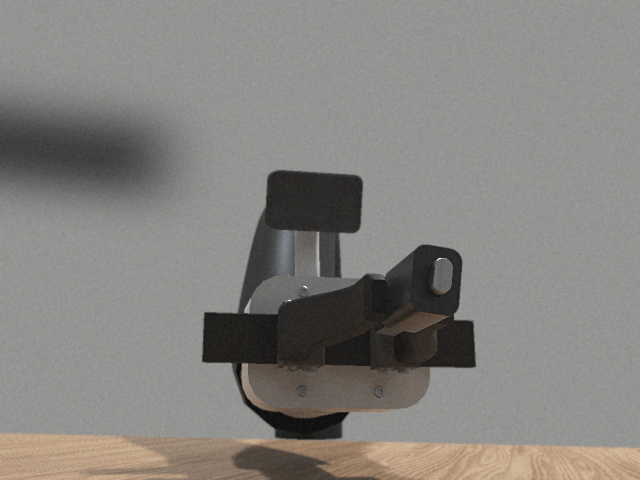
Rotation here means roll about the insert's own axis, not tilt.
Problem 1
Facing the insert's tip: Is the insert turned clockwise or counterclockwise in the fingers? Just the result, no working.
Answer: clockwise
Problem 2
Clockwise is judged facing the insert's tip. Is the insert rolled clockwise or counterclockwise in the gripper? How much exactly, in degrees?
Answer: 7° clockwise
